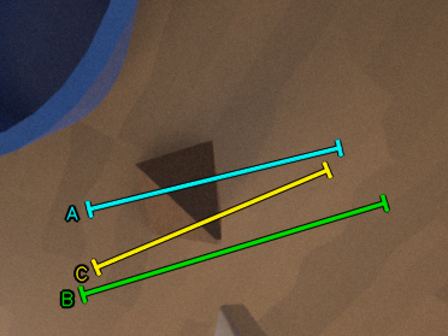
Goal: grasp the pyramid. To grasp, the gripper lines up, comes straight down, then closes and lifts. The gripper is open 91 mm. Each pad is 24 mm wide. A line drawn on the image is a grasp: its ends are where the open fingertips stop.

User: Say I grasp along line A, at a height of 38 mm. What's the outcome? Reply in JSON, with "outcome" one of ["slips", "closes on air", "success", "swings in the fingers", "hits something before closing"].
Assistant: {"outcome": "success"}
